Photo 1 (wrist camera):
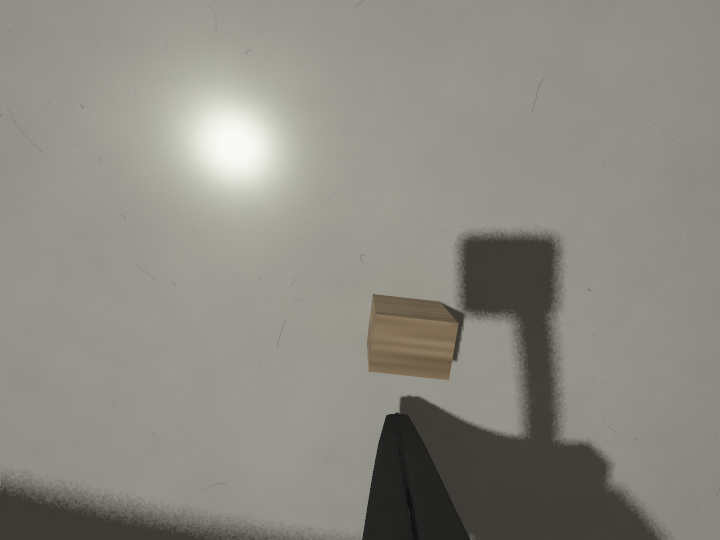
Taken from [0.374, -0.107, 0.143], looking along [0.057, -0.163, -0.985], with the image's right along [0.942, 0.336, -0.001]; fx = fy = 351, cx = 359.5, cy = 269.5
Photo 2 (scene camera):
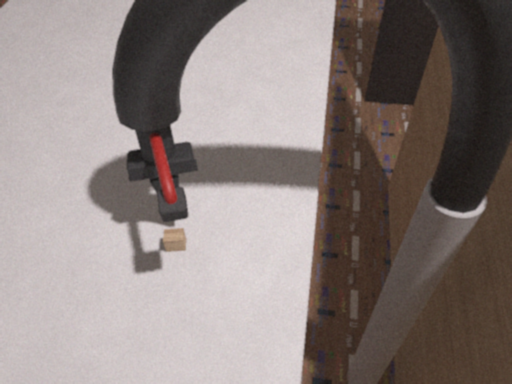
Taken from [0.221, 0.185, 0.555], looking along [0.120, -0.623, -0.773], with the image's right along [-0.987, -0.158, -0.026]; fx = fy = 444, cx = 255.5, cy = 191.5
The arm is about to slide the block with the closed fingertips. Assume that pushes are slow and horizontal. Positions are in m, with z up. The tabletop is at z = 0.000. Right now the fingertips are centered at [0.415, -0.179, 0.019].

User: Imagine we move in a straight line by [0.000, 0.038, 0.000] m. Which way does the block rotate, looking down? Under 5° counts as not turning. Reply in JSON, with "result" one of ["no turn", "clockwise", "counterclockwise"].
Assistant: {"result": "counterclockwise"}

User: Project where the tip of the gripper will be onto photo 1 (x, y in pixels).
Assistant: [434, 333]

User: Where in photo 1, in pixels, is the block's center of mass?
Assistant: [407, 333]

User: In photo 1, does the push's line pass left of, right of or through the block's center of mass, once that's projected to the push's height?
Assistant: Right of it

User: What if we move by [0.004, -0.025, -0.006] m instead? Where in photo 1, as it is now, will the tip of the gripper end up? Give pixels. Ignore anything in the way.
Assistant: [381, 466]

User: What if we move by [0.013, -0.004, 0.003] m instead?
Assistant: [426, 446]
